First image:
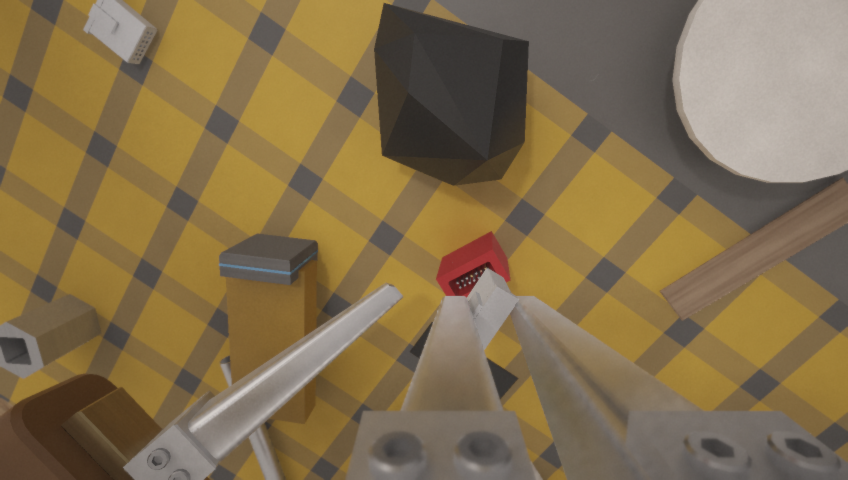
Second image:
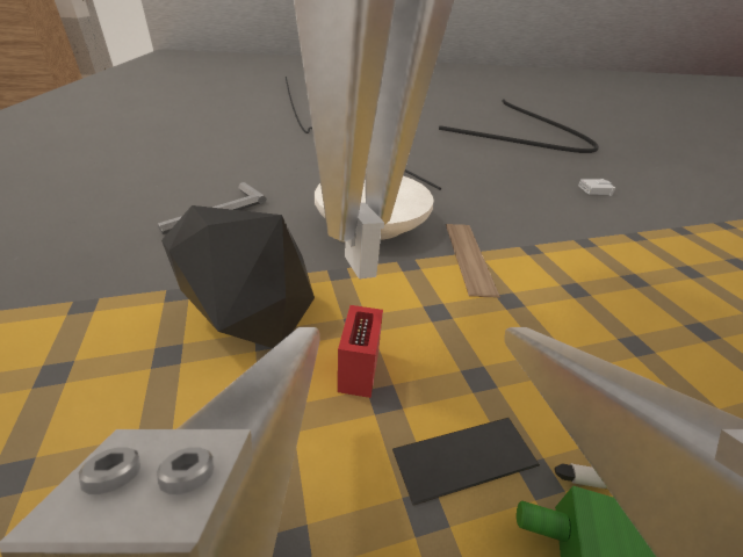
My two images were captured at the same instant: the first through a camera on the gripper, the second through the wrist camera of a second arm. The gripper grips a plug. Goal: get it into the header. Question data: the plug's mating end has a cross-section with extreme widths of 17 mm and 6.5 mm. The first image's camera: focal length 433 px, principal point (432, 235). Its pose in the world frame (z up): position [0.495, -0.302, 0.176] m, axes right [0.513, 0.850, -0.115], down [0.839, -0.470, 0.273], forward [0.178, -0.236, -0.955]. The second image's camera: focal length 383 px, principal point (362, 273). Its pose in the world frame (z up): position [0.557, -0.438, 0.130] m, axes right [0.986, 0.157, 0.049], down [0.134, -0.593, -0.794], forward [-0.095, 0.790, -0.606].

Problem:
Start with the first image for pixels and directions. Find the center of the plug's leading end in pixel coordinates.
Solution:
(480, 295)
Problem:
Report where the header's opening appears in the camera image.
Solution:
(472, 279)
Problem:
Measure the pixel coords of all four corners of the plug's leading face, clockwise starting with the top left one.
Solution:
(486, 267), (504, 278), (474, 322), (457, 311)
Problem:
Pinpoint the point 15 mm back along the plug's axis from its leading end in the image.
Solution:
(486, 313)
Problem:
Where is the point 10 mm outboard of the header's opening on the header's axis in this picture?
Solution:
(472, 290)
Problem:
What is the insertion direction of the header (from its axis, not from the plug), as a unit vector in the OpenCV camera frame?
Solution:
[0.11, -0.27, 0.96]
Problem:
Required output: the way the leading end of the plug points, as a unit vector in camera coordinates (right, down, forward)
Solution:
[0.00, -0.21, 0.98]
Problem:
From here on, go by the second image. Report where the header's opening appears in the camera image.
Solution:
(361, 328)
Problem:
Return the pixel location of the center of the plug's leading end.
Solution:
(359, 266)
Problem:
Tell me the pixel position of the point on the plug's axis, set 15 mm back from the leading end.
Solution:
(362, 227)
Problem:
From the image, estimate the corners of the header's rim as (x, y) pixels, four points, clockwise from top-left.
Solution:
(356, 311), (374, 313), (367, 346), (348, 343)
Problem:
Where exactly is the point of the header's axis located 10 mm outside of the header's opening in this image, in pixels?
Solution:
(363, 308)
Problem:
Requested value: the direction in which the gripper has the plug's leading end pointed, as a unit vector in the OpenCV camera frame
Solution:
[-0.07, 0.86, 0.50]
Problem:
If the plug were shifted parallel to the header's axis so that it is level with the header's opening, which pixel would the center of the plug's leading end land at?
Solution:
(357, 317)
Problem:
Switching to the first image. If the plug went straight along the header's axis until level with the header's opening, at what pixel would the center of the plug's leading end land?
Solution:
(481, 267)
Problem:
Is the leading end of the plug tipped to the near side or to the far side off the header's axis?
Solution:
Far side
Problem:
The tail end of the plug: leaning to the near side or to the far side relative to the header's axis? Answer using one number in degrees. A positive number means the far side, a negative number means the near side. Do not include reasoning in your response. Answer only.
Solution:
-4
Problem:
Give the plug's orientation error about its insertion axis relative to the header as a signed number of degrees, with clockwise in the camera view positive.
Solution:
-27°
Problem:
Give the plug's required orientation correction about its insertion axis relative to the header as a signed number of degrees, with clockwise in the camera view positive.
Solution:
27°
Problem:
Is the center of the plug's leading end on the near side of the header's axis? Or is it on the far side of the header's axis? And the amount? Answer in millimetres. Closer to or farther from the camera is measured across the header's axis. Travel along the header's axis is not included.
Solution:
5.0 mm to the near side
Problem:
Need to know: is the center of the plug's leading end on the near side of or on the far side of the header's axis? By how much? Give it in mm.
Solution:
5.0 mm to the near side
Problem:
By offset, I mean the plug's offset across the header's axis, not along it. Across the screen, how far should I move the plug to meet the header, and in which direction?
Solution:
2.8 mm to the left
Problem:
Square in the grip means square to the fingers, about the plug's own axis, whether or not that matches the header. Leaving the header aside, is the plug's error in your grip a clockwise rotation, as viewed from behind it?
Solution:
Yes
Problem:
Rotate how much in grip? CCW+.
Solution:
+32°
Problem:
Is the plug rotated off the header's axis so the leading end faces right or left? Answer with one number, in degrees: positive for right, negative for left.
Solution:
-7
